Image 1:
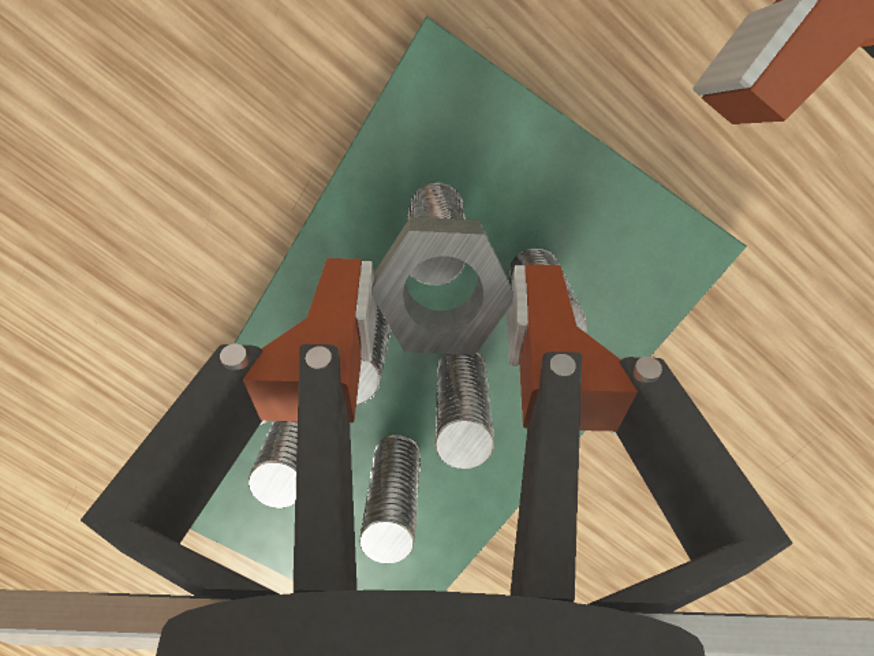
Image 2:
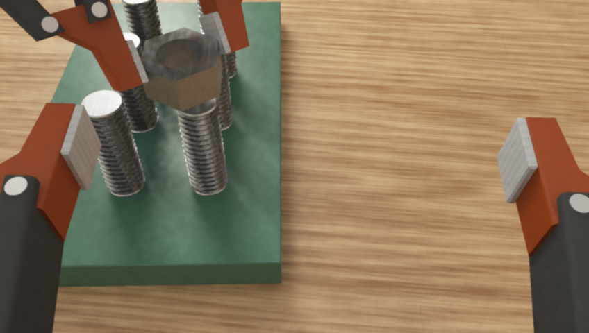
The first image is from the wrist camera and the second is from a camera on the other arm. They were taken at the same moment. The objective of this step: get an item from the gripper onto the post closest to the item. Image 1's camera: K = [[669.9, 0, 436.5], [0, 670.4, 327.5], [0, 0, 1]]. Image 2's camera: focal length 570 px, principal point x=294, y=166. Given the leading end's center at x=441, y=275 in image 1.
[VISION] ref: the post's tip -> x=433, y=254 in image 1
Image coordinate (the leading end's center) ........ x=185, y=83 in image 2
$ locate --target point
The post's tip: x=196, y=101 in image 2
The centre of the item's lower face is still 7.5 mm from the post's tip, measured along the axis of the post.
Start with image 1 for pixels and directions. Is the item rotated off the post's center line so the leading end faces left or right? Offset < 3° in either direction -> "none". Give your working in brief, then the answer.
Leading end at x=441, y=275
10 mm back along its center line: x=442, y=289
If it were straight, that would be at x=440, y=291
The difference has a component of 1.8 px right
At about 4.84 px/mm, that's 1.8 / 4.84 = 0.4 mm
Its back end leans asin(0.4 / 10) = 2° that way, so its leading end points left
Answer: none
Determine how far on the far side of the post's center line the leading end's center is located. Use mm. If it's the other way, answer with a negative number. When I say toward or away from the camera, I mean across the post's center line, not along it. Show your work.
Image 1: leading end at x=441, y=275, post at x=433, y=254
Image 2: leading end at x=185, y=83, post at x=196, y=101
Let g be the gap along the axis, d the offset away from image 1's camera, and s the offset to the right in image 1
s ≈ 2.0 mm
In image 1 it looks 4.6 mm out along the axis: 0.29 g + 0.96 d - 0.02 s = 4.6
In image 2 it looks 7.0 mm out along the axis: 0.78 g + 0.59 d - 0.2 s = 7.0
Solving: g = 7.6 mm, d = 2.6 mm
Answer: 2.6
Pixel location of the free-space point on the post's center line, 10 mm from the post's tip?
x=432, y=268
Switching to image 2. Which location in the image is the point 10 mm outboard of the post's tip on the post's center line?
x=192, y=79
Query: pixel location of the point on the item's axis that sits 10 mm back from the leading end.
x=181, y=61
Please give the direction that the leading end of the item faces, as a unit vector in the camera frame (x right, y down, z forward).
[0.01, 0.65, 0.76]
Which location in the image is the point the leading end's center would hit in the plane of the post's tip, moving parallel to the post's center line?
x=188, y=99
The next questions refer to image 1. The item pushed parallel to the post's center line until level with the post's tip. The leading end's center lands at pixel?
x=441, y=265
